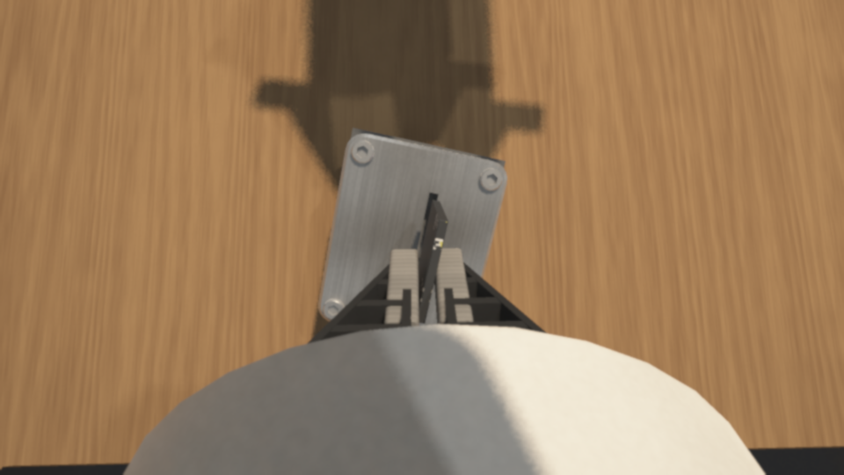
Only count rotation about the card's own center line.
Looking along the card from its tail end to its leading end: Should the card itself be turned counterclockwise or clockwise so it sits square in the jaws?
Counterclockwise
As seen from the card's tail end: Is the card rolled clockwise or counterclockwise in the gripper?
Clockwise
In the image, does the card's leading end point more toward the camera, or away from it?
Away
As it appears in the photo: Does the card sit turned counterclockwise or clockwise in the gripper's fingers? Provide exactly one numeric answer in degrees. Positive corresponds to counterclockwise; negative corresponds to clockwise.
-13
